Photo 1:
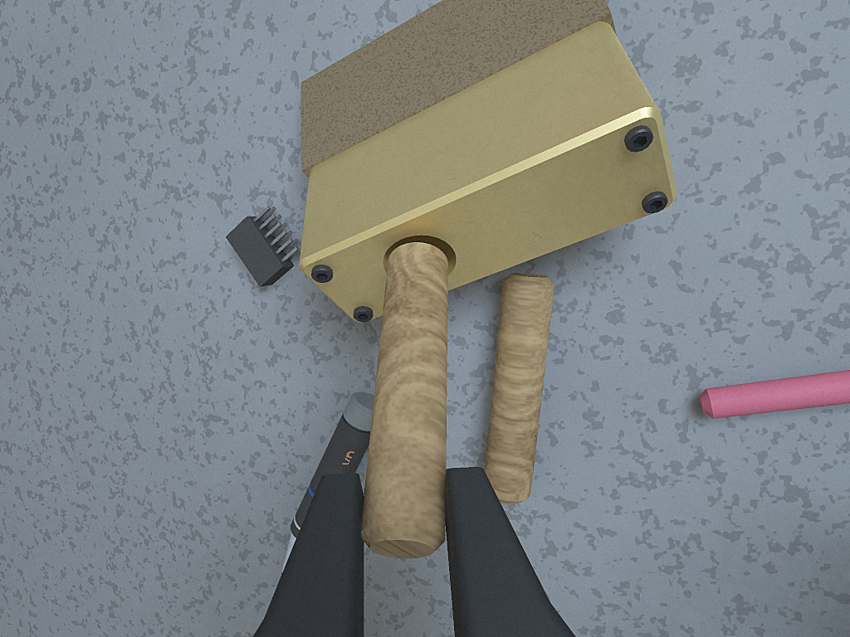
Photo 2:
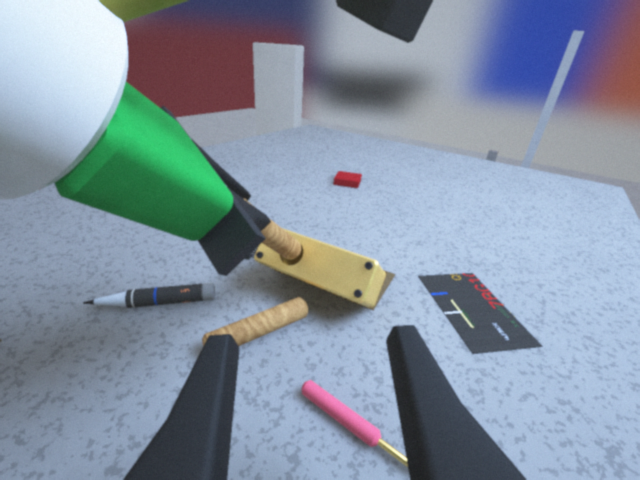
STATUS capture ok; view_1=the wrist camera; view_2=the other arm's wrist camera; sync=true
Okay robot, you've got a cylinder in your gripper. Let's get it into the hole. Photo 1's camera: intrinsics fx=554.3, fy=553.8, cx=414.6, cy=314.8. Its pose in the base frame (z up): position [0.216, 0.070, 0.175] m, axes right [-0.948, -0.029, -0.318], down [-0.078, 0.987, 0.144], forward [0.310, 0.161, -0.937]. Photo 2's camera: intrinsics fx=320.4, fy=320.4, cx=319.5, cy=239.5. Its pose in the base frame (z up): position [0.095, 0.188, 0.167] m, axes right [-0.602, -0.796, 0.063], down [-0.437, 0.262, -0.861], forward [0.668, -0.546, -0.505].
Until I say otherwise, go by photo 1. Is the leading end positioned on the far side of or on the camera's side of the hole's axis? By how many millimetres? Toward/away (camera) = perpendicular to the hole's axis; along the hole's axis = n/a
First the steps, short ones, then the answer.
Photo 1: leading end at (418, 258), hole at (419, 262)
Photo 2: leading end at (292, 250), hole at (291, 252)
Let g be the gap along the axis, d the offset away from photo 1's camera, and s the offset to the right in photo 1
s ≈ -0.3 mm
In photo 1 it looks -1.0 mm out along the axis: 0.72 g + 0.69 d = -1.0
In photo 2 it looks -2.1 mm across the axis (down is positive): 0.96 d + 0.27 s = -2.1
Solving: g = 0.6 mm, d = -2.1 mm
Final answer: Camera's side, 2.1 mm

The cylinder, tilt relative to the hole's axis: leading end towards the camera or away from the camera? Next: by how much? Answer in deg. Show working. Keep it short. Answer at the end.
If it were straight, the cylinder would be seen about 46° from end-on
It's seen about 46° from end-on
Its back end leans 46 - 46 = 0°
Final answer: 0°
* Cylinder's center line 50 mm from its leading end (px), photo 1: (408, 438)
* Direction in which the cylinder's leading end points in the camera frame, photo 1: [0.04, -0.78, 0.62]
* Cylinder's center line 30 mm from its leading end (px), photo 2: (272, 235)
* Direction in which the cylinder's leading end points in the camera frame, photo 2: [0.36, 0.34, 0.87]
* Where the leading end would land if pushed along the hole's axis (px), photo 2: (293, 250)
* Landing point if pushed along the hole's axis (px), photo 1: (418, 256)

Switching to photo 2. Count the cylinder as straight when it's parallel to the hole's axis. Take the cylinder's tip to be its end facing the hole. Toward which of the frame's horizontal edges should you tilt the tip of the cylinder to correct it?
Toward the top edge

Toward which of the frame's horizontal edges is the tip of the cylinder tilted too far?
Toward the bottom edge
